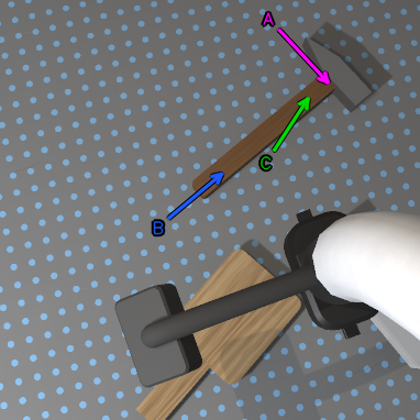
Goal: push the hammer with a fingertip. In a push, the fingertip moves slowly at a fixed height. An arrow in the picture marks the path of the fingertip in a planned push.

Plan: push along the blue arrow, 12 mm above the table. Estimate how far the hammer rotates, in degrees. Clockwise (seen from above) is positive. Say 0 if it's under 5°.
0
